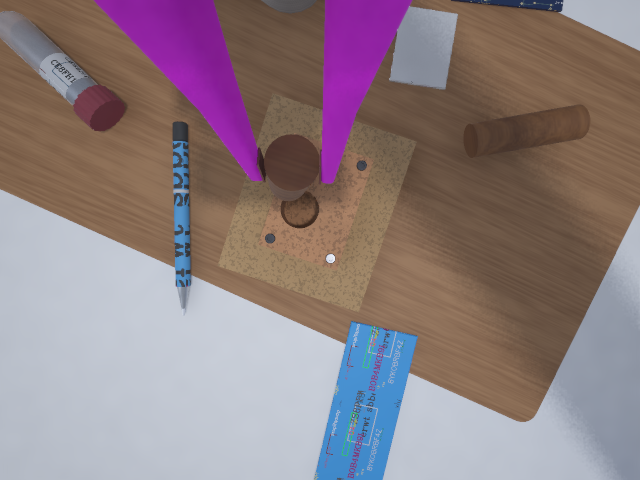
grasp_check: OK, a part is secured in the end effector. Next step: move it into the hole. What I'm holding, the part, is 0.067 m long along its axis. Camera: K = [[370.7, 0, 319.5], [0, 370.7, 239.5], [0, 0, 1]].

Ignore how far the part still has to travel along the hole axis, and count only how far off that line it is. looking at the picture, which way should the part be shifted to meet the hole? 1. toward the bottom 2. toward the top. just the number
1

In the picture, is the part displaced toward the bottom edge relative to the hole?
No

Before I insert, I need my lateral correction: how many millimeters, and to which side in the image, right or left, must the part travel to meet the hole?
6.1 mm, right

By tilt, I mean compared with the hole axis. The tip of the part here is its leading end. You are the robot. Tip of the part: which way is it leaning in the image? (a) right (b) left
b

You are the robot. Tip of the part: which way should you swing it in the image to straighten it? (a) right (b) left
a

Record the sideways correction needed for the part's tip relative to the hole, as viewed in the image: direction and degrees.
Right, 6°
